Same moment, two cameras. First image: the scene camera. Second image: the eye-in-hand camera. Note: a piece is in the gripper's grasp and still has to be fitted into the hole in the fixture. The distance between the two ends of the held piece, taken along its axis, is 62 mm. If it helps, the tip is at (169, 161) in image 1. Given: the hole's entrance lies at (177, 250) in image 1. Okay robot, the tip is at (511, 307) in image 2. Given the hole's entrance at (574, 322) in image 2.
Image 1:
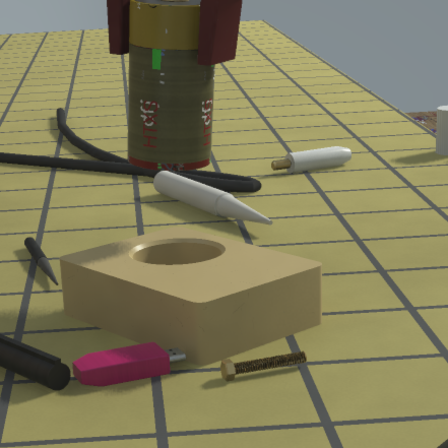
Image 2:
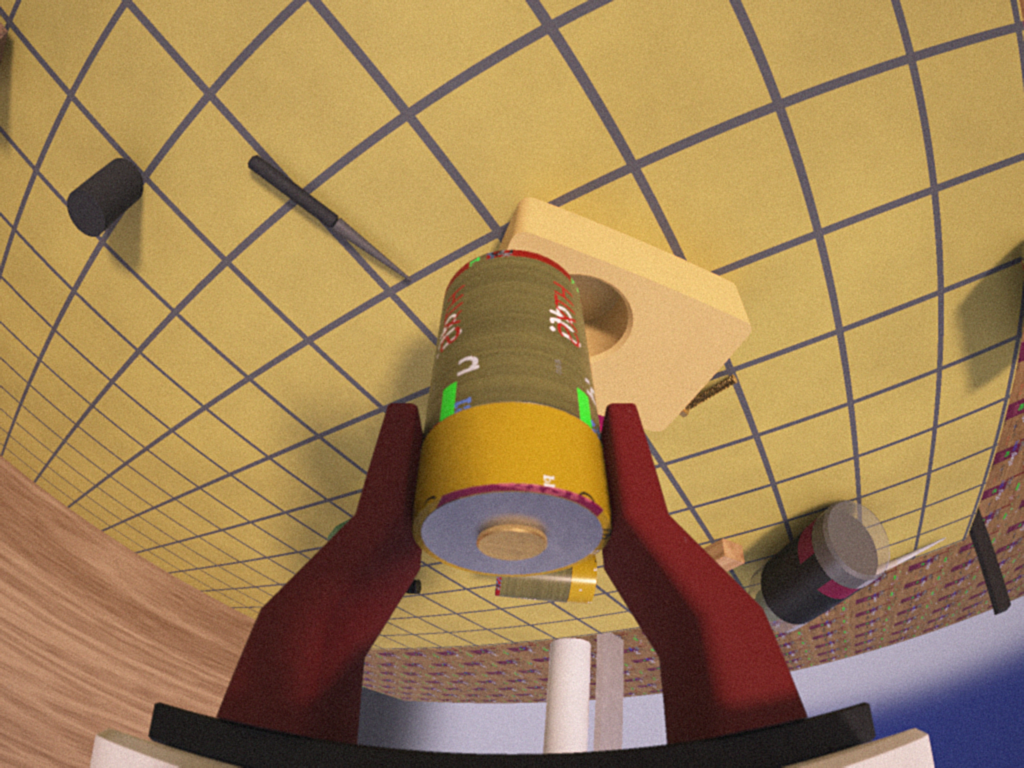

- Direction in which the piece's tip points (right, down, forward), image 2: [0.00, -0.72, 0.69]
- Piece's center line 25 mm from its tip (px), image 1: (171, 97)
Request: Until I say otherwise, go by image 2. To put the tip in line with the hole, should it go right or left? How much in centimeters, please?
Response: 1.73 cm right
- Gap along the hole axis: 2.78 cm
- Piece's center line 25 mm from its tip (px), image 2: (511, 381)
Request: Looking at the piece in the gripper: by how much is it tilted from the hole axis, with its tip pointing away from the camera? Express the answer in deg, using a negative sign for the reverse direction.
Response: 0
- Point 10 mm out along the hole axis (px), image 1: (175, 225)
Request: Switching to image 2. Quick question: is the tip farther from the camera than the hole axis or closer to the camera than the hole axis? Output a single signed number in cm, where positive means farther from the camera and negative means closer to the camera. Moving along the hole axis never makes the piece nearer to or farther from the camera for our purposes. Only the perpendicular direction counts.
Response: -2.65
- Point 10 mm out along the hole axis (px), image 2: (574, 343)
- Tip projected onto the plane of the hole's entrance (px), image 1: (172, 229)
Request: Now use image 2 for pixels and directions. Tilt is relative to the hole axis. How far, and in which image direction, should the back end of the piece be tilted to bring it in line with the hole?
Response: 5° to the left
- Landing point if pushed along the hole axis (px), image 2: (520, 246)
